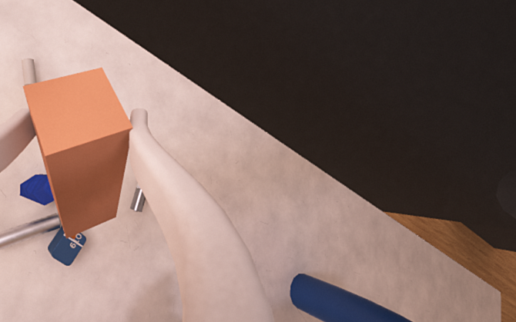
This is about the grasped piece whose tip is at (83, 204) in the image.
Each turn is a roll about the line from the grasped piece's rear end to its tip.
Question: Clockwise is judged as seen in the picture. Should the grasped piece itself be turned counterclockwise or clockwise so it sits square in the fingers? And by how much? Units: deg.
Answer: 26° clockwise

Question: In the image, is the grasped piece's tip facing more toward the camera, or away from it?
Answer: away
